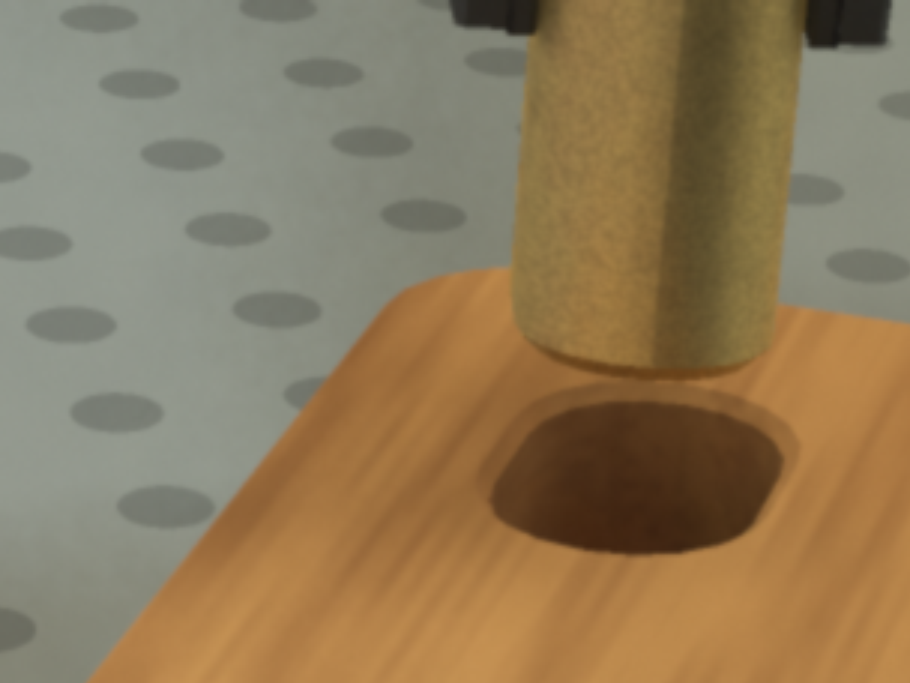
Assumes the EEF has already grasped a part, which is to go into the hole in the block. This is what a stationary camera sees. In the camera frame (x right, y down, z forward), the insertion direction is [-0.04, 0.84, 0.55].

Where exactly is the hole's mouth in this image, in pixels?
[639, 464]
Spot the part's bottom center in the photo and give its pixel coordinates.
[638, 327]
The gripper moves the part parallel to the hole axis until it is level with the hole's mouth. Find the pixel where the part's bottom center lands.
[629, 472]
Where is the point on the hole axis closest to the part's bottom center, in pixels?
[649, 321]
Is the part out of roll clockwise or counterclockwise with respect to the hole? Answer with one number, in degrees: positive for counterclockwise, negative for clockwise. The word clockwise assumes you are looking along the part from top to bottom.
17.2
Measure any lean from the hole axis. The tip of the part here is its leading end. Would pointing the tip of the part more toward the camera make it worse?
Yes
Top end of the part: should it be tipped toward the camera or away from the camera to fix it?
toward
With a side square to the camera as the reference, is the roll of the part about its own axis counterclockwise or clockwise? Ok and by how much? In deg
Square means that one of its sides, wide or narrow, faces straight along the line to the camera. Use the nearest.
counterclockwise, 4.5 deg
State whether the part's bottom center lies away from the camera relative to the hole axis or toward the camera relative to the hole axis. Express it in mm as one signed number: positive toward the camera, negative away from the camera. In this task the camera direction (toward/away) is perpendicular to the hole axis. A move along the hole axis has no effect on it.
1.2
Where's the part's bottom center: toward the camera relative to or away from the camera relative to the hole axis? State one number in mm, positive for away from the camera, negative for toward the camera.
-1.2
